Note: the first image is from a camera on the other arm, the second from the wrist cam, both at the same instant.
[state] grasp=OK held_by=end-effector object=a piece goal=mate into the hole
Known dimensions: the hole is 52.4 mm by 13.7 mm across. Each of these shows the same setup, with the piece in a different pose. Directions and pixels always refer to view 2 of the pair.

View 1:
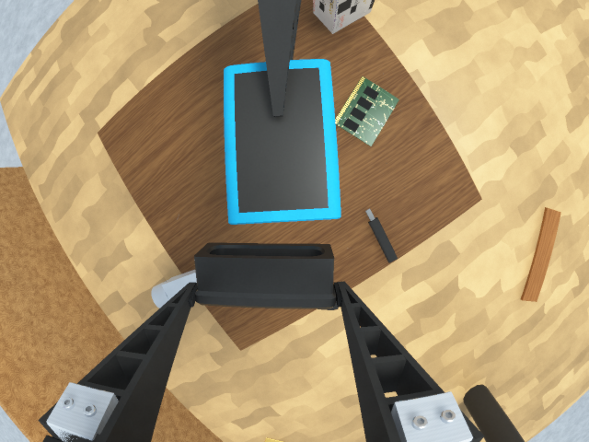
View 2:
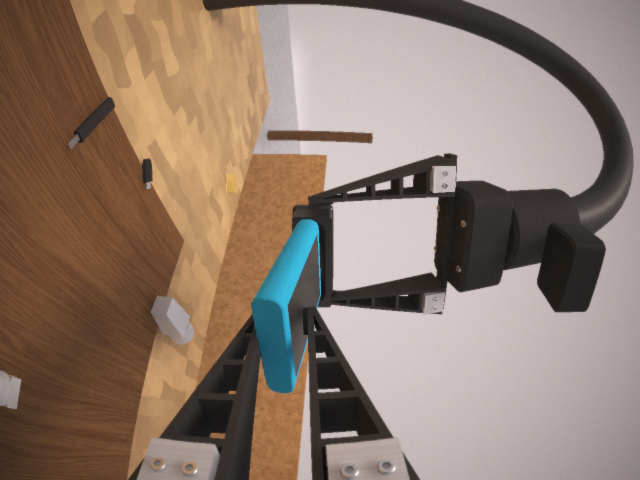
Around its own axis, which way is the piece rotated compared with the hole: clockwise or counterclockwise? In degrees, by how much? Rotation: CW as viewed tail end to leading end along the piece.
Counterclockwise, 1°

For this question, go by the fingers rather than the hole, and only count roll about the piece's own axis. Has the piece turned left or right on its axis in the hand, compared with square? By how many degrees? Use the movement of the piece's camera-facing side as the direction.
0°

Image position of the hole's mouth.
(312, 265)

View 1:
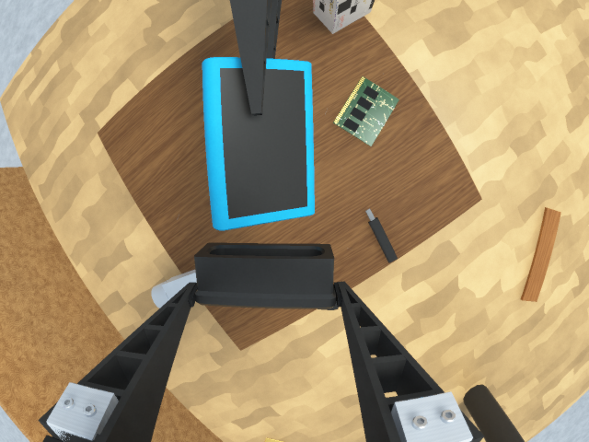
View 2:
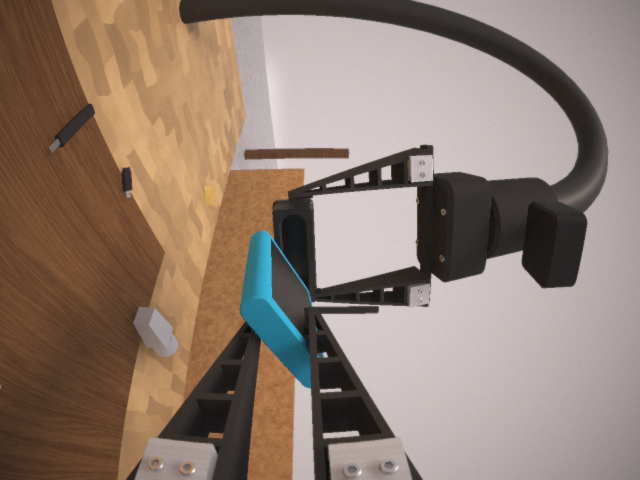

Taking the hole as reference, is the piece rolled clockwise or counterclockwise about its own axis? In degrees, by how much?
Counterclockwise, 28°

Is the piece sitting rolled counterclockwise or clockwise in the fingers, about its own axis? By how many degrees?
Counterclockwise, 28°

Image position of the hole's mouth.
(294, 258)

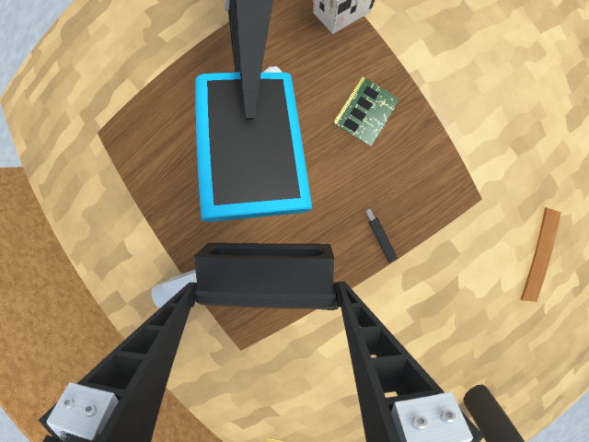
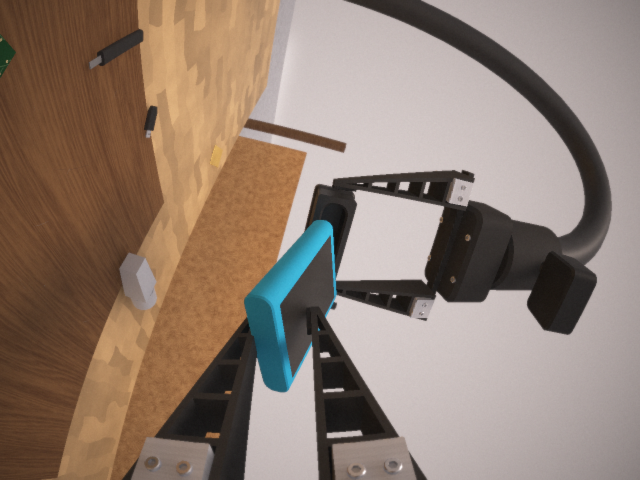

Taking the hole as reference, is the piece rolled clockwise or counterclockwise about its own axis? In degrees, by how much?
Counterclockwise, 17°

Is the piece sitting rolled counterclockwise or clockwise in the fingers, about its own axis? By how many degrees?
Counterclockwise, 3°

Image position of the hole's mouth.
(325, 246)

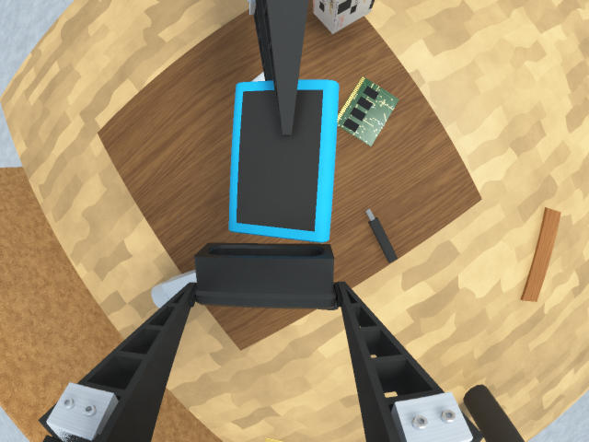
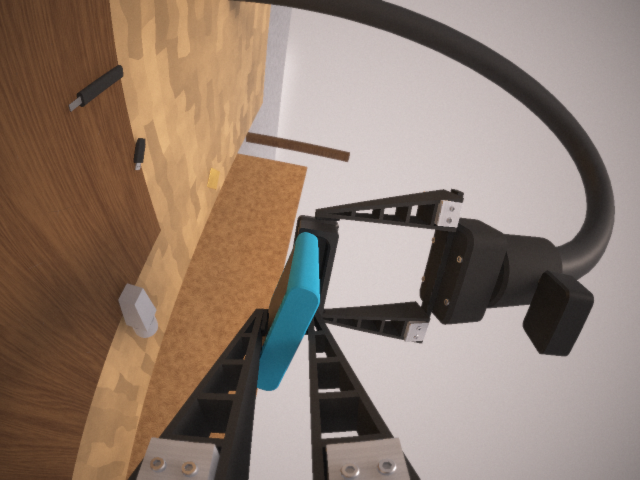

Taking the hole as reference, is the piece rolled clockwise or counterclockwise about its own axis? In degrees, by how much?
Clockwise, 13°

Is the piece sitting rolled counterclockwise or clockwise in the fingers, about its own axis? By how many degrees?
Clockwise, 25°

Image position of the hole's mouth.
(310, 279)

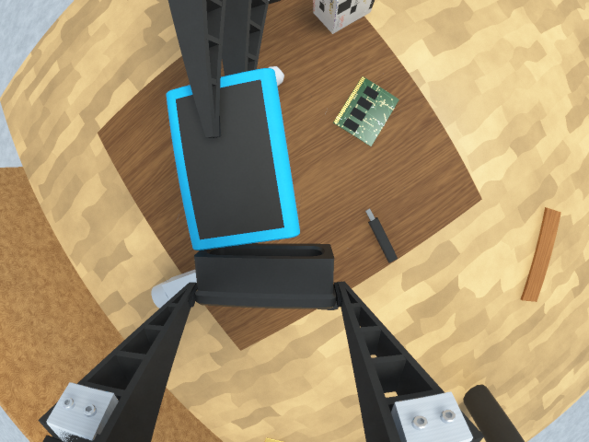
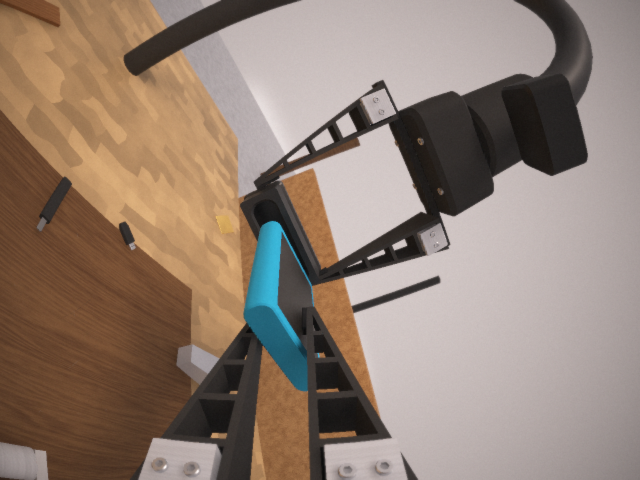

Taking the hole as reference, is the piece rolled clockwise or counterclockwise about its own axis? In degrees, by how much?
0°

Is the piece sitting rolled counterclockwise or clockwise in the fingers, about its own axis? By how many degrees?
Counterclockwise, 21°

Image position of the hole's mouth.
(280, 244)
